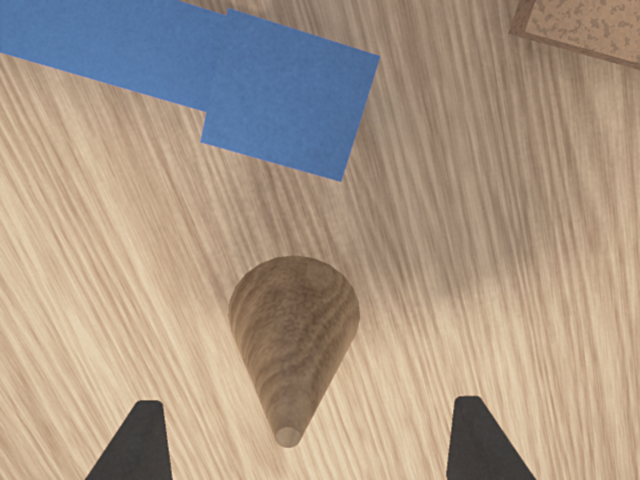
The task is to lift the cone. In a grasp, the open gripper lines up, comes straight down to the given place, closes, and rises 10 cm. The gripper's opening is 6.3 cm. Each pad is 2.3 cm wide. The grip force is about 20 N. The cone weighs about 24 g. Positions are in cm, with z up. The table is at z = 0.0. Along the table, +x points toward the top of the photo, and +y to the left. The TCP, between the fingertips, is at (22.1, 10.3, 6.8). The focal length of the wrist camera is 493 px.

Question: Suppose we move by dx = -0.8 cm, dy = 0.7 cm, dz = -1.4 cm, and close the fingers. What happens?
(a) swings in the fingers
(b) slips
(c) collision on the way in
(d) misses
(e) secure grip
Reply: e

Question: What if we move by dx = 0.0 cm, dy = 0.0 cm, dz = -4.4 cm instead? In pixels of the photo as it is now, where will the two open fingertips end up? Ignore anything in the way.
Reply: (206, 339) and (411, 337)

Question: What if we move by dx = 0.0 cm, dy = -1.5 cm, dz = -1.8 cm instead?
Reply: (246, 392) and (489, 389)

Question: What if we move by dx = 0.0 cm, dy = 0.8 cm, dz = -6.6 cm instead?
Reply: (195, 306) and (376, 304)
